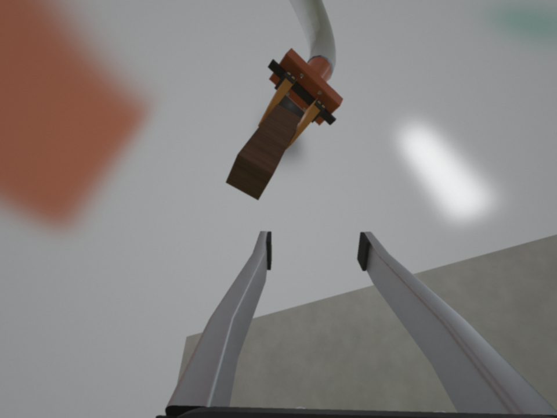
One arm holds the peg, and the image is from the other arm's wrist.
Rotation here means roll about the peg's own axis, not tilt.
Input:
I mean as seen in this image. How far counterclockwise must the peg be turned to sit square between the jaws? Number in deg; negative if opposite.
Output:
-12
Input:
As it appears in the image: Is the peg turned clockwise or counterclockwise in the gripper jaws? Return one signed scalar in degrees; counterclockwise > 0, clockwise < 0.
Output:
12
